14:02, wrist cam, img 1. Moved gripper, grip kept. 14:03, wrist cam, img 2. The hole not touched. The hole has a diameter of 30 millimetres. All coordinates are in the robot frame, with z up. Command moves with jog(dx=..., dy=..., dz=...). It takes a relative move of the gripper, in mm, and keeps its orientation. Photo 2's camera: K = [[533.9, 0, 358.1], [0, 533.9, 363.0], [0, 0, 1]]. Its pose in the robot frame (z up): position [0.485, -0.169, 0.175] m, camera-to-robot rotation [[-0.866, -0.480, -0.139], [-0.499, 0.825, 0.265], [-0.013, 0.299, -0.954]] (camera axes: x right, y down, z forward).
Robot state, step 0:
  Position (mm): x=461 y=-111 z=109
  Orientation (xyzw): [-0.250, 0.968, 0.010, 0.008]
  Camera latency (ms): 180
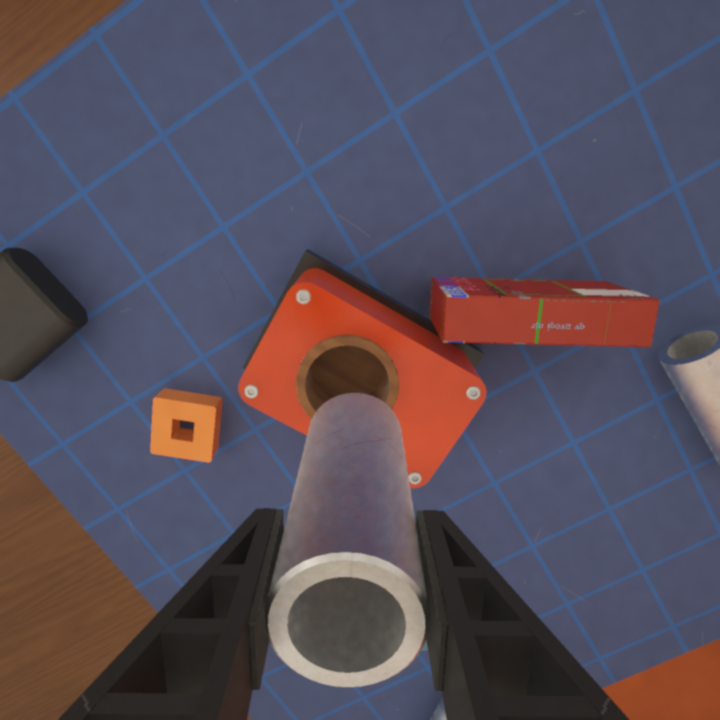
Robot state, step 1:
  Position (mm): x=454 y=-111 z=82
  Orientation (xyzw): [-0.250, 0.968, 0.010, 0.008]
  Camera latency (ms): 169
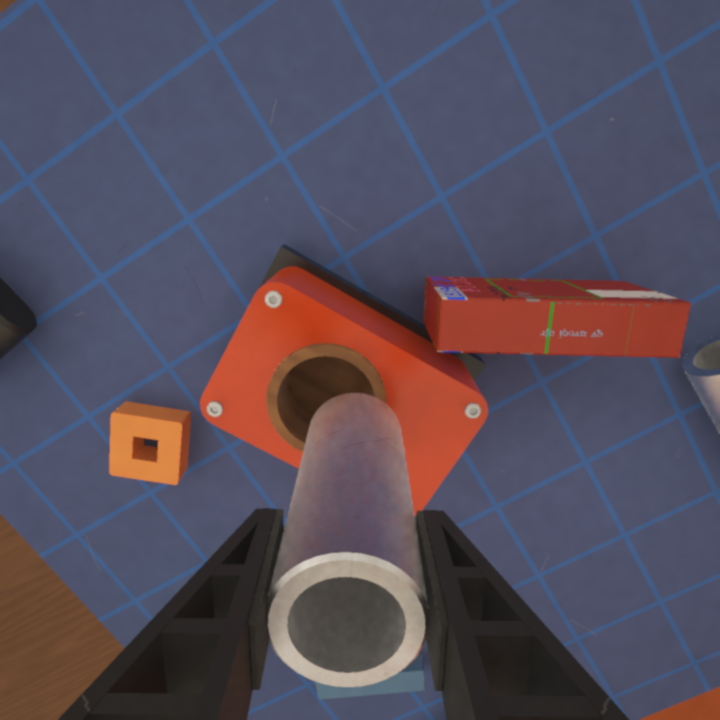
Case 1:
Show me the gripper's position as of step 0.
x=461 y=-111 z=109

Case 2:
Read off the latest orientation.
[-0.250, 0.968, 0.010, 0.008]
